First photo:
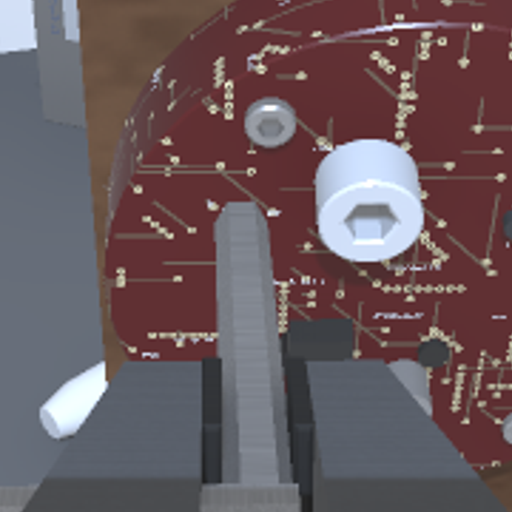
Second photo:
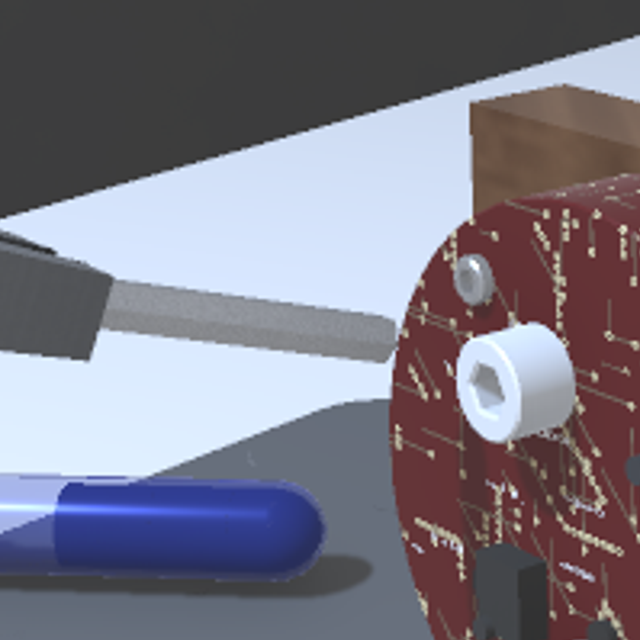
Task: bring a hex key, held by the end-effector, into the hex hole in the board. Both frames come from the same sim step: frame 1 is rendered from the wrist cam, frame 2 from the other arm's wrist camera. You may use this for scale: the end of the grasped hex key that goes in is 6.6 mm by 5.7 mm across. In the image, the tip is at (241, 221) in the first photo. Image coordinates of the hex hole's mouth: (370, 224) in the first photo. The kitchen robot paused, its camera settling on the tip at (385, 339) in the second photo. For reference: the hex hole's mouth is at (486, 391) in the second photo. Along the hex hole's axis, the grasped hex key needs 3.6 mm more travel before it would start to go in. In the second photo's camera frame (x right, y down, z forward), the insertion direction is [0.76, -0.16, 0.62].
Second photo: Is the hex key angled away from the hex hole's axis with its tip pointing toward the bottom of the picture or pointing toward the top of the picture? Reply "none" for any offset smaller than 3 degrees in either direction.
Down

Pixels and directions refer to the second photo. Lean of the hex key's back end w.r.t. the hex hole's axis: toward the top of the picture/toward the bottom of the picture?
Up

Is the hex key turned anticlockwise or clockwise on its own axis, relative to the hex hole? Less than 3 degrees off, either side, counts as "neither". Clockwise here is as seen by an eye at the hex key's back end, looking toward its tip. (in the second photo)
neither
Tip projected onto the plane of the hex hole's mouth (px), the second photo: (408, 333)
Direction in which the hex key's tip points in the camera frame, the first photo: [-0.01, -0.49, 0.87]
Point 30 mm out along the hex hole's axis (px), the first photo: (388, 392)
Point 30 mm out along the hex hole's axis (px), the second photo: (283, 447)

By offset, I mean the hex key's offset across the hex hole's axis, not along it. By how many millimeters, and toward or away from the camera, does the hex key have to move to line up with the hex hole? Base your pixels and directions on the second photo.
14 mm toward the camera.

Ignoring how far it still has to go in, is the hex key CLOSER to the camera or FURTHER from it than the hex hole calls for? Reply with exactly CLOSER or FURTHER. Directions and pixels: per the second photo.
FURTHER
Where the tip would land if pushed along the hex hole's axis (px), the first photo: (240, 203)

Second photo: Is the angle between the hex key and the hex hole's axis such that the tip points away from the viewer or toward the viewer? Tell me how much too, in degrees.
Away, 8 degrees

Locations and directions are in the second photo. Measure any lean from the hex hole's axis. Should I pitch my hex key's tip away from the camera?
No.
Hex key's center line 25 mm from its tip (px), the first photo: (246, 304)
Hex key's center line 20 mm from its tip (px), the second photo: (258, 323)

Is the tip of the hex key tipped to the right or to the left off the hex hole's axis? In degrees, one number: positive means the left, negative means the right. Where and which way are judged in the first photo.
+2

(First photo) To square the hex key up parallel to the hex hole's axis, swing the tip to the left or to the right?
Right

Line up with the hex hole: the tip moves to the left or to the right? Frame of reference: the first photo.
Right

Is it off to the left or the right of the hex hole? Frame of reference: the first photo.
left
